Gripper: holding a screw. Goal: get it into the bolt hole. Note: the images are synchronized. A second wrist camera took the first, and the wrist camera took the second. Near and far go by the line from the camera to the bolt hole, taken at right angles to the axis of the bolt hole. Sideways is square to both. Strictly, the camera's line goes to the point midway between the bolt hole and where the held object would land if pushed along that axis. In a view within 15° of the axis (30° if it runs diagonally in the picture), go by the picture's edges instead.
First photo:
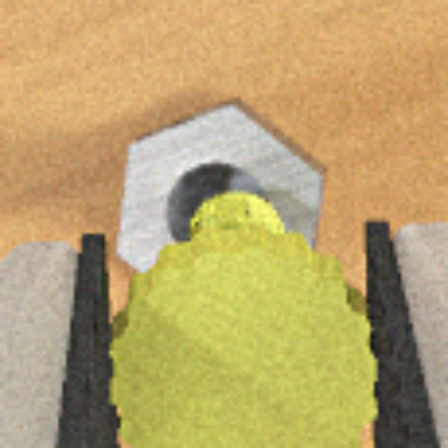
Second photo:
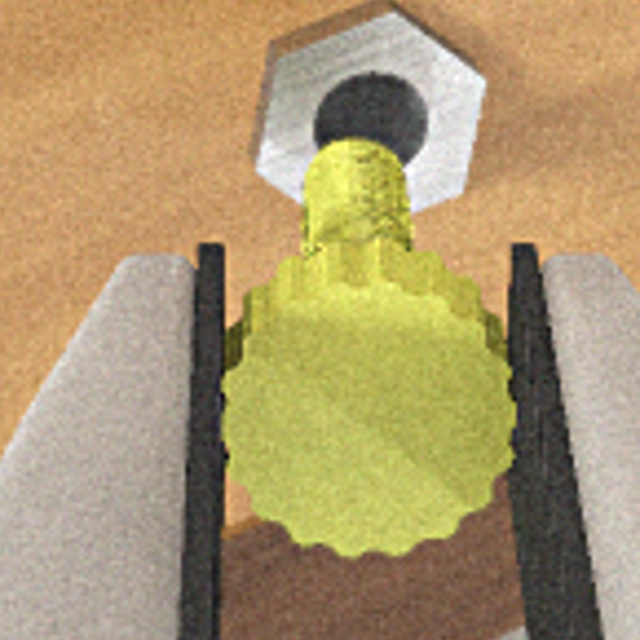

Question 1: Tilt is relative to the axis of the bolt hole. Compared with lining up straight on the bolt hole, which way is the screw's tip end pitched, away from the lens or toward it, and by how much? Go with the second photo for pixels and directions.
Away from the lens, 6.0°
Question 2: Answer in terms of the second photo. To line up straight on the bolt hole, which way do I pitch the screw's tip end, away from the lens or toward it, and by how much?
Toward the lens, 6.0°
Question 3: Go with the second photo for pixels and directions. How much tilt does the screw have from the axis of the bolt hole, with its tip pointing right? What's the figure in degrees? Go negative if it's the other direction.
7.5
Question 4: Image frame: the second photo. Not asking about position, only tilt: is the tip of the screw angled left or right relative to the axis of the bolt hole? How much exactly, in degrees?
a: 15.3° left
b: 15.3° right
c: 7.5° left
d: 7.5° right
d
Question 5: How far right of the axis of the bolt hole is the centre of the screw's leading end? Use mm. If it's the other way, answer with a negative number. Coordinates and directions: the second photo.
-2.2
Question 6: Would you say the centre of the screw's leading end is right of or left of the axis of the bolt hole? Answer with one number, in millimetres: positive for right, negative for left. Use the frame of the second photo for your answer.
-2.2
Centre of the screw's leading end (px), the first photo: (237, 238)
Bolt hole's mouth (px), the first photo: (218, 214)
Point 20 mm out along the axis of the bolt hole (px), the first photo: (164, 286)
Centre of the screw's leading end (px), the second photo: (355, 187)
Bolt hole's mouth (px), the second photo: (371, 126)
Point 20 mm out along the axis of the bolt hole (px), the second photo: (442, 276)
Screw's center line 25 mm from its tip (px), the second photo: (365, 377)
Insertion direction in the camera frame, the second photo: [-0.16, -0.34, 0.93]
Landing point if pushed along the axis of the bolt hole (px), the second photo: (330, 131)
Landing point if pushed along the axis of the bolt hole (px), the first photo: (255, 212)
